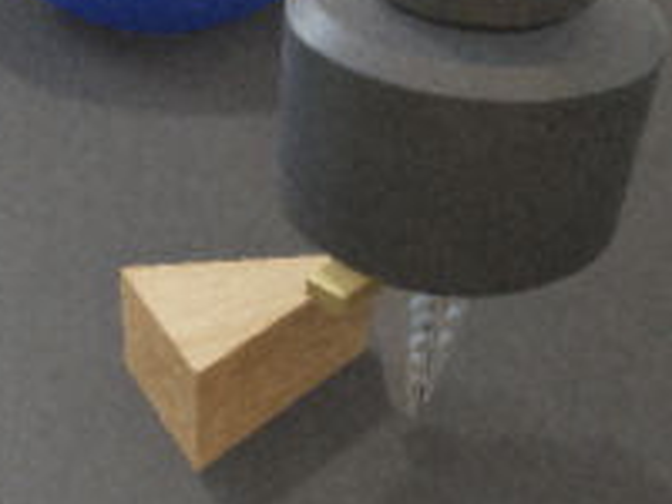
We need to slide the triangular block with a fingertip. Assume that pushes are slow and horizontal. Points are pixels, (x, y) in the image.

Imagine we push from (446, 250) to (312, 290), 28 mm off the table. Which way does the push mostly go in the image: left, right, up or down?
left

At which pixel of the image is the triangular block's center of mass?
(233, 345)

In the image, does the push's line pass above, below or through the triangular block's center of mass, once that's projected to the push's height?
Through it

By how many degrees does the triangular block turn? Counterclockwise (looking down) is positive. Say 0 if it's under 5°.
0
